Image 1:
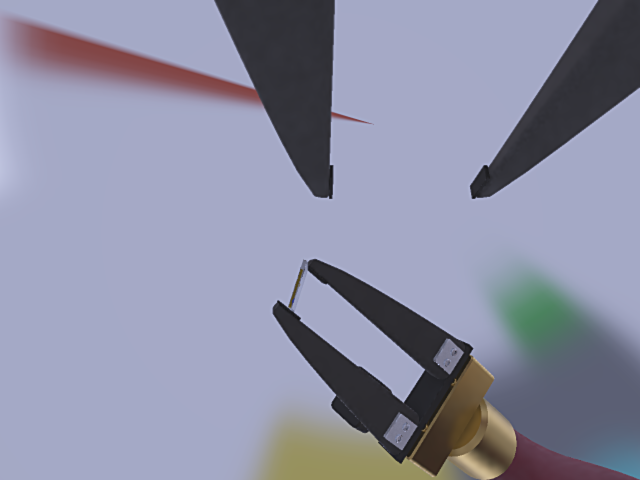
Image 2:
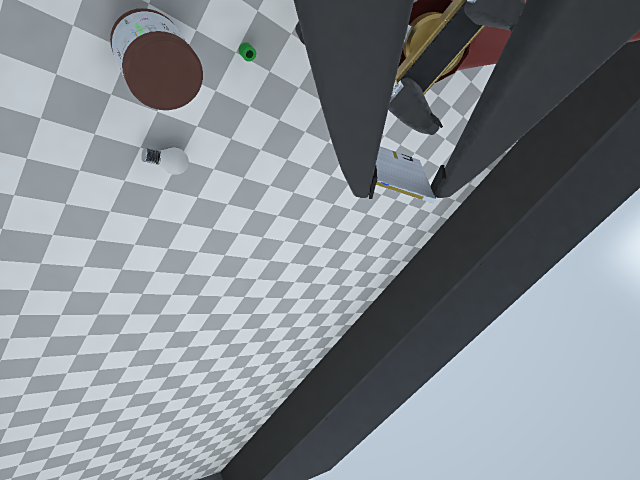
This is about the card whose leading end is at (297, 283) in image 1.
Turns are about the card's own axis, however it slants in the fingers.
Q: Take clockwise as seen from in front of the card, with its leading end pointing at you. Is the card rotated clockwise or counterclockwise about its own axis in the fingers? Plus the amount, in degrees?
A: Counterclockwise, 20°

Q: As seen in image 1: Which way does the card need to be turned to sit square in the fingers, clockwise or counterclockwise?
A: Clockwise

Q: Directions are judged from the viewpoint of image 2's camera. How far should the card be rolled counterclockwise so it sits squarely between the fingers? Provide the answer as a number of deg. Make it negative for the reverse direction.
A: 20

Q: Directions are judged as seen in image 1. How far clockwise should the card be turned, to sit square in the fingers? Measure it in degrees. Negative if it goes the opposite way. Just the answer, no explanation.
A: 20
